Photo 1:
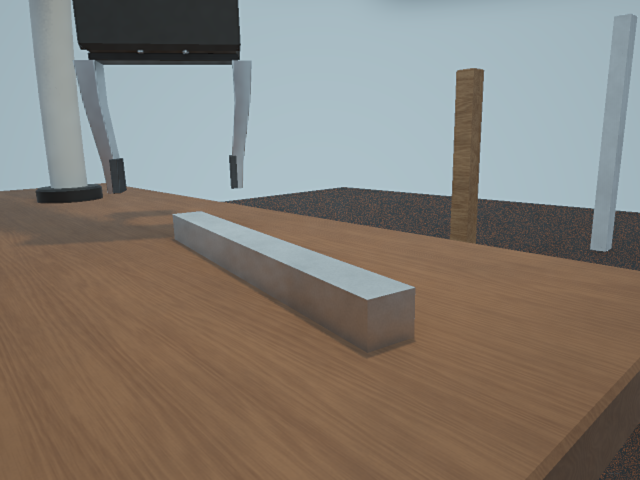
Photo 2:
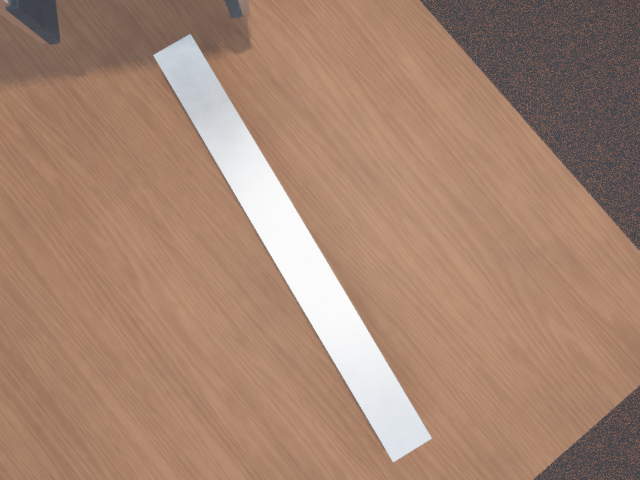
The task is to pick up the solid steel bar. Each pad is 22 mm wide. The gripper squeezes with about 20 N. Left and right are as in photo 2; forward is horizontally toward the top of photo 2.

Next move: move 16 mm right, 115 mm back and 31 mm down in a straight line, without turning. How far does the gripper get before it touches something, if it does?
About 76 mm
